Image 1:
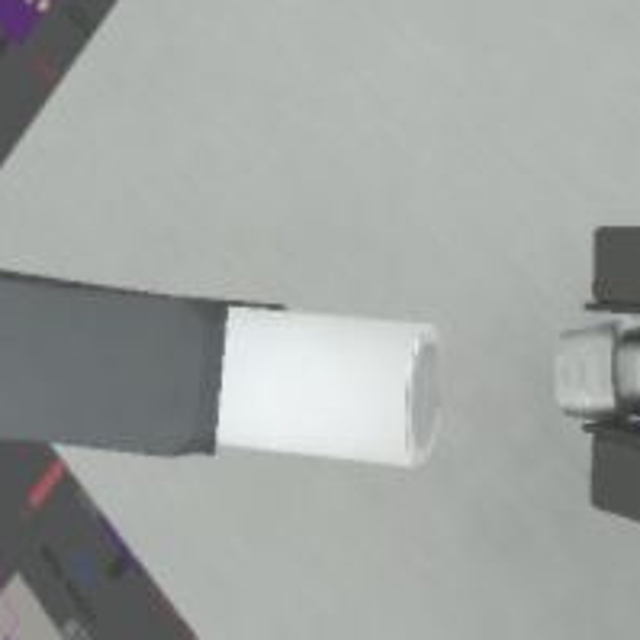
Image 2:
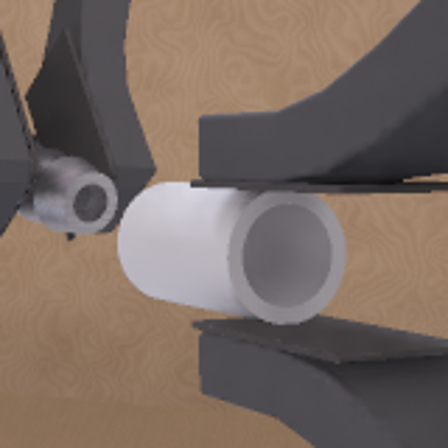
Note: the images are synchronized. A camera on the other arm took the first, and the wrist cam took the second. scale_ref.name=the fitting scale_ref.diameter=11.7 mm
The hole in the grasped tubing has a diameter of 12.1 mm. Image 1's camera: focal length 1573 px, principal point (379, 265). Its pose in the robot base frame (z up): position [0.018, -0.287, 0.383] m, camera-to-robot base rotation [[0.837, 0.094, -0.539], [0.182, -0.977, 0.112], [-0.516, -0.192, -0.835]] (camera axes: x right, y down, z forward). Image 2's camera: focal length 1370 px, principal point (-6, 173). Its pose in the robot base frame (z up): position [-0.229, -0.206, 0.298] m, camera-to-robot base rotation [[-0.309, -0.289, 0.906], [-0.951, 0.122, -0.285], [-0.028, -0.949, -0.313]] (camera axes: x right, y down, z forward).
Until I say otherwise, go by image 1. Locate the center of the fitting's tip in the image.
(568, 373)
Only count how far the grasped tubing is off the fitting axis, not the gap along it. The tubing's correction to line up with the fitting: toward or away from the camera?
Toward
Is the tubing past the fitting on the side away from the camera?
Yes
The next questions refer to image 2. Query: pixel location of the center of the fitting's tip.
(90, 203)
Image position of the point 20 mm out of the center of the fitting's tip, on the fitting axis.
(169, 232)
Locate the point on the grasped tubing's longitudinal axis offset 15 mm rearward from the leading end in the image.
(226, 248)
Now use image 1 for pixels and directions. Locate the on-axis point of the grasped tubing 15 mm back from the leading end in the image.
(300, 382)
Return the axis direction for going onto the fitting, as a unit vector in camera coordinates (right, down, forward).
[0.90, -0.06, -0.44]
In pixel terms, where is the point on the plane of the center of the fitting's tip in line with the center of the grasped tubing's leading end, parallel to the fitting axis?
(575, 392)
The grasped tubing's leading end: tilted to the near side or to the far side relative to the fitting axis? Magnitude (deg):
Far side, 9.8°
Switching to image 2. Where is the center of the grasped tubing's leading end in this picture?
(169, 240)
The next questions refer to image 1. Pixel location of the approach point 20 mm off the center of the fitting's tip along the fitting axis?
(398, 378)
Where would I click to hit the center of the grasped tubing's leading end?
(426, 395)
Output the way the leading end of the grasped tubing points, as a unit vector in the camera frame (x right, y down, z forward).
[0.96, 0.08, -0.28]
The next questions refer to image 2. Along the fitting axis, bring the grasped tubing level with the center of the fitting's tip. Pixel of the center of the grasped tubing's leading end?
(101, 214)
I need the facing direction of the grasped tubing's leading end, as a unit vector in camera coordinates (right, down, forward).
[-0.35, -0.01, 0.94]
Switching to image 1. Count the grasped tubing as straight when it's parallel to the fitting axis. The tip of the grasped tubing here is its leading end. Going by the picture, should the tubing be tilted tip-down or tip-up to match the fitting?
tip-up
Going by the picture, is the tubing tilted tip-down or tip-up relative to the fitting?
tip-down
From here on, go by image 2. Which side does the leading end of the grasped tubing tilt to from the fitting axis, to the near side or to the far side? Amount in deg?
Far side, 9.9°
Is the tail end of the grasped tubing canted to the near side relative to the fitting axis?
Yes
